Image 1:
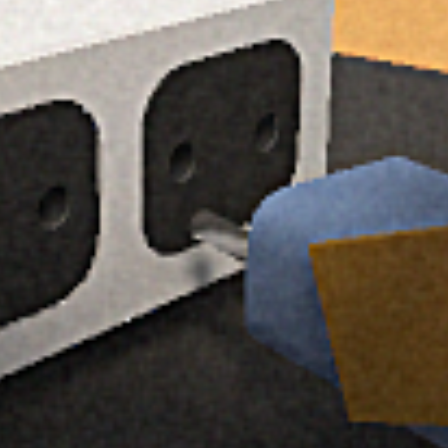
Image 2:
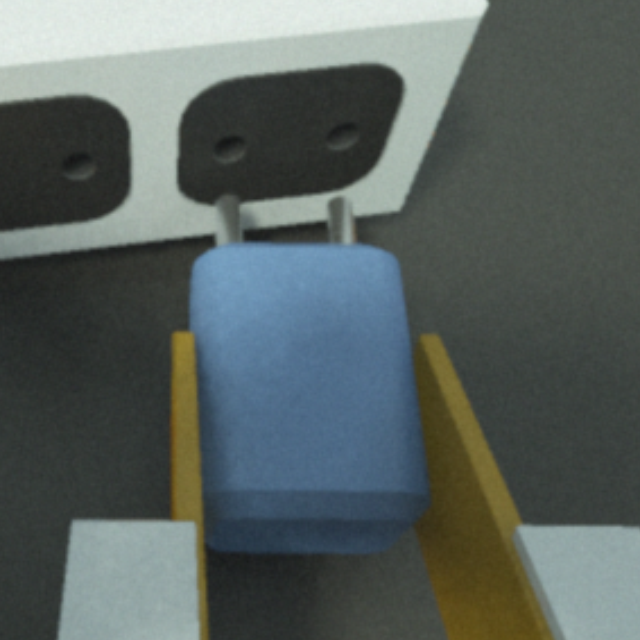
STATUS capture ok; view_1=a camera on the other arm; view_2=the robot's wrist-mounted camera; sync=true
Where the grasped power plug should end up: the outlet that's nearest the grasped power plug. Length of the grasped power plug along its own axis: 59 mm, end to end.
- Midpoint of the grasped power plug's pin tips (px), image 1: (249,208)
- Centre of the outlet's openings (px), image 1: (226,146)
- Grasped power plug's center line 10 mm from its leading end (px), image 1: (294,230)
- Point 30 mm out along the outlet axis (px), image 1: (394,197)
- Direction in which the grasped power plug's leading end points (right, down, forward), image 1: [-0.60, -0.29, 0.75]
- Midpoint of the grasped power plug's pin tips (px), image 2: (283,201)
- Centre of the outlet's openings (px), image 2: (286,142)
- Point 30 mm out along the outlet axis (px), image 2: (330,294)
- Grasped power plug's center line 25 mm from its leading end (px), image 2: (292,327)
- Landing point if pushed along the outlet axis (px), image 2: (277,178)
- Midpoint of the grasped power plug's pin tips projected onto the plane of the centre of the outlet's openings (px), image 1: (223,200)
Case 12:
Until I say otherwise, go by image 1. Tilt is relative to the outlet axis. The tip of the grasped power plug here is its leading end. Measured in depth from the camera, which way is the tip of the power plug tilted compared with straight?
Away from the camera
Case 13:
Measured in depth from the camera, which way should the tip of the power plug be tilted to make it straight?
Toward the camera
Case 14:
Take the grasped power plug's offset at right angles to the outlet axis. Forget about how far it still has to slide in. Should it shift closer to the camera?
Yes
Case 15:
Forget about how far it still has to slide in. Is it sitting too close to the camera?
No
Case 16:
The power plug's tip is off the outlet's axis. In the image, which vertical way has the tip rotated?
Up
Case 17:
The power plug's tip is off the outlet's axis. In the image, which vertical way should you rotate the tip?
Down
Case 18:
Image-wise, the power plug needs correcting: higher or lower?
Higher
